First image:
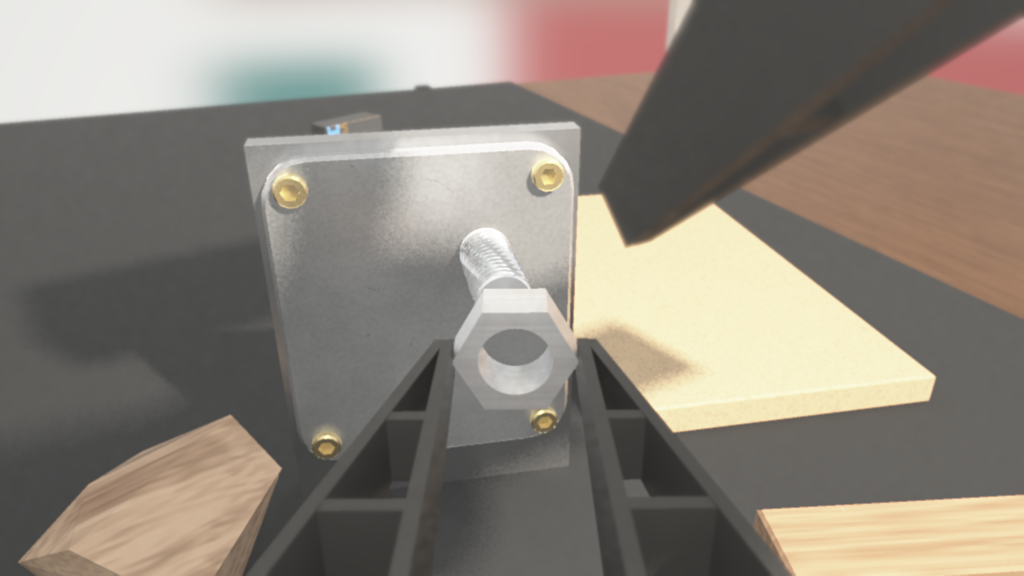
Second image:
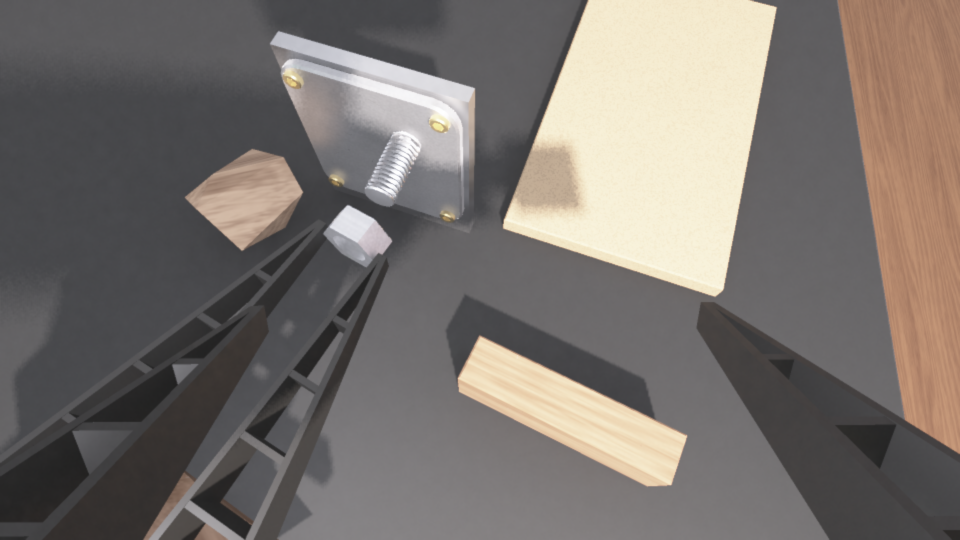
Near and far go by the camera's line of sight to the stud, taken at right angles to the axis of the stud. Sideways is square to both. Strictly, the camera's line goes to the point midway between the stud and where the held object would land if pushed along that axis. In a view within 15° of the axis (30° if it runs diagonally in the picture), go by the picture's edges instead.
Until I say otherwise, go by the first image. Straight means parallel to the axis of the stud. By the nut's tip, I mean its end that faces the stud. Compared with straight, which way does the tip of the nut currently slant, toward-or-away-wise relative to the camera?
Away from the camera

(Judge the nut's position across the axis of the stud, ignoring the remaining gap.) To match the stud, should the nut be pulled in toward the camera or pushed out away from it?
Pulled in

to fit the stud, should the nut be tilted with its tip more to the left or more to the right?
left

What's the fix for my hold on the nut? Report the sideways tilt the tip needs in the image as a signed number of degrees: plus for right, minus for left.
-9.4°
